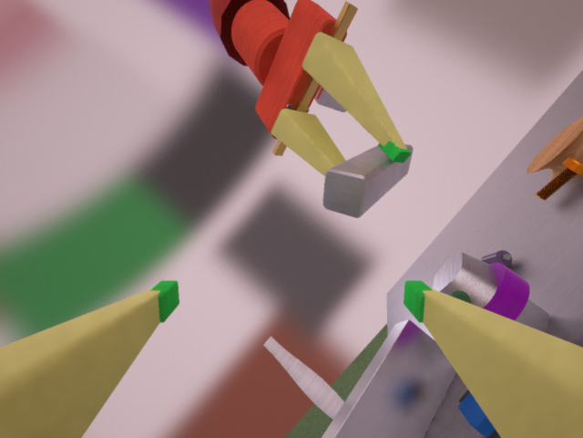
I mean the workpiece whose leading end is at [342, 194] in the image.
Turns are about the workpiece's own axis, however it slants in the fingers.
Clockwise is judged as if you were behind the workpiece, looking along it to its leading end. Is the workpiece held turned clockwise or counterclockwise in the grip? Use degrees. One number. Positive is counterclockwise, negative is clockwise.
-29

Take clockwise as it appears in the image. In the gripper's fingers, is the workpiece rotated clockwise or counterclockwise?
counterclockwise
